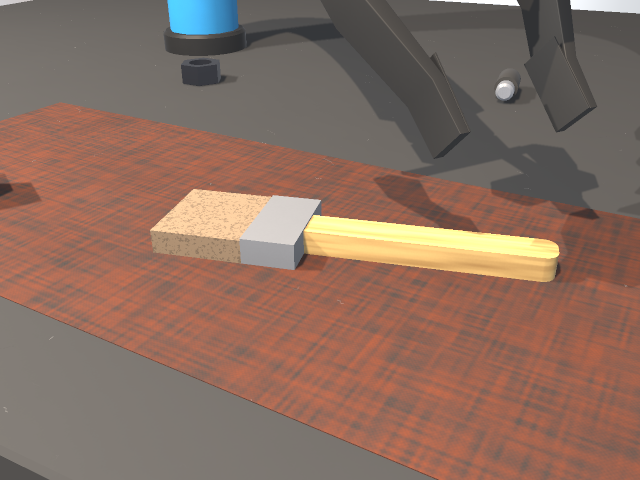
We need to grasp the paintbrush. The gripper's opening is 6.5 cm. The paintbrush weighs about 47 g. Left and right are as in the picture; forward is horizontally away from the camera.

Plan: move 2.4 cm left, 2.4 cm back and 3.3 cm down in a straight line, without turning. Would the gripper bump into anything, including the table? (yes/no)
no
